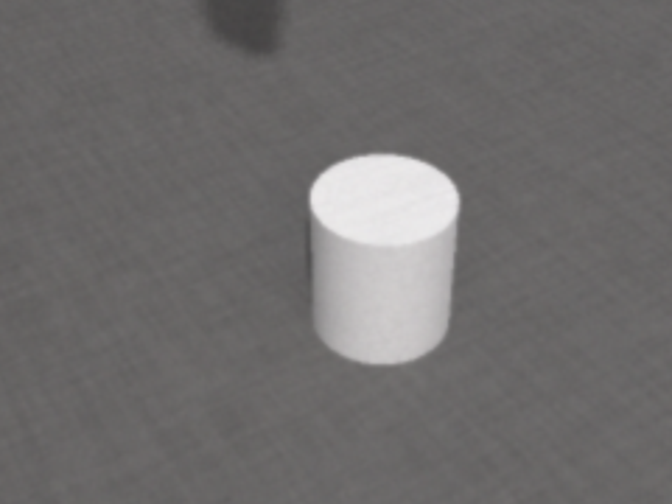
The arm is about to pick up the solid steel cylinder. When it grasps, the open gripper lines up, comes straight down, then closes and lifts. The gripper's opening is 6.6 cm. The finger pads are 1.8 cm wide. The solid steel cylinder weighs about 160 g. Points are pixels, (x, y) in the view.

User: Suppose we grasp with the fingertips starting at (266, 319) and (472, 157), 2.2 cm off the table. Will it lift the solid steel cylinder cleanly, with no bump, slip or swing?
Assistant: Yes
